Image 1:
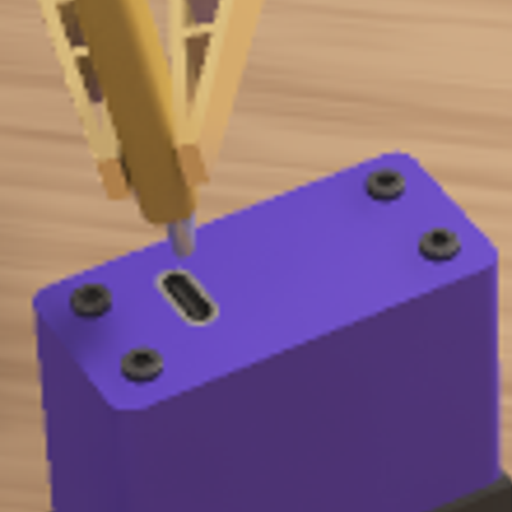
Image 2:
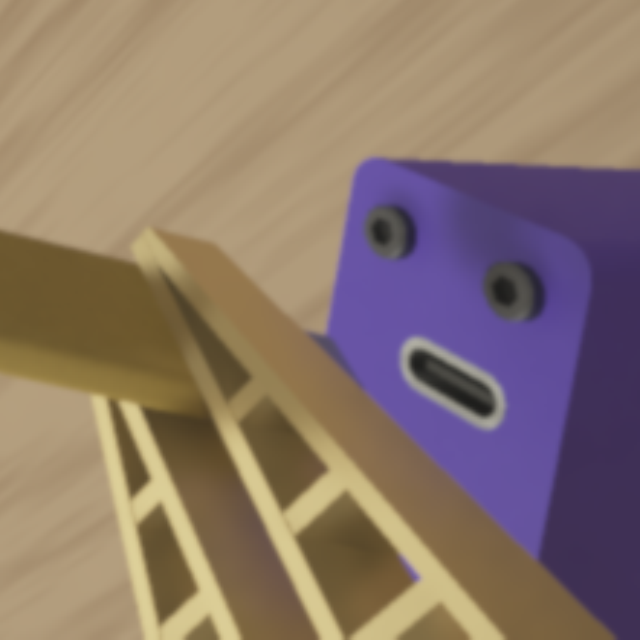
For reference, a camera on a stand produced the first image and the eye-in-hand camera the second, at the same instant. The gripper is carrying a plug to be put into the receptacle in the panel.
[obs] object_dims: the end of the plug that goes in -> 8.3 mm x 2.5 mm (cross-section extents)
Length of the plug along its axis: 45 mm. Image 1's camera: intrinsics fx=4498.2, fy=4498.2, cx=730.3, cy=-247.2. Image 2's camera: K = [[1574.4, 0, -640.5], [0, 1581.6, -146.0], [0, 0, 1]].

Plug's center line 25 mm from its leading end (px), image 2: (72, 316)
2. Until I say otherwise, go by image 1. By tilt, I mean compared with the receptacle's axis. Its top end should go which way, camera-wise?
Away from the camera.
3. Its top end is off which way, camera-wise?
Toward the camera.
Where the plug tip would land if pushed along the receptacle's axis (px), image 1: (188, 297)
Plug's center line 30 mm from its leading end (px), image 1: (121, 37)
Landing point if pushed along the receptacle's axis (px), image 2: (450, 383)
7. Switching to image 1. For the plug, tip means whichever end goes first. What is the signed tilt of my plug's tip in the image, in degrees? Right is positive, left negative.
10°
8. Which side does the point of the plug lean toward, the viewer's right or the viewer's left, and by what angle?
The viewer's right, 10°
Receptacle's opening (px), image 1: (187, 297)
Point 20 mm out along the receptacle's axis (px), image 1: (178, 158)
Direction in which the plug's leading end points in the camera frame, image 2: [0.95, 0.25, 0.17]
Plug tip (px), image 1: (184, 232)
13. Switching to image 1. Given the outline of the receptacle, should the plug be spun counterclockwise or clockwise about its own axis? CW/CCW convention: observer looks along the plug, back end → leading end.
Counterclockwise
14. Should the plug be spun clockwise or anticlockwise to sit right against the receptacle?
anticlockwise
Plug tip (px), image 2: (345, 380)
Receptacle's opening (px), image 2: (451, 381)
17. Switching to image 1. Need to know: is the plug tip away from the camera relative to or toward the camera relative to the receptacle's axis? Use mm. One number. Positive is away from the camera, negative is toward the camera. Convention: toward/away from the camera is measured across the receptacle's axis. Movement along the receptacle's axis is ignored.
0.0
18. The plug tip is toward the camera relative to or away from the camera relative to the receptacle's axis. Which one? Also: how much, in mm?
0.0 mm
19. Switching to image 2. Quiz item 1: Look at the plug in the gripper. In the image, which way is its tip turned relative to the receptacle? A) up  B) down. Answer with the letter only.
B
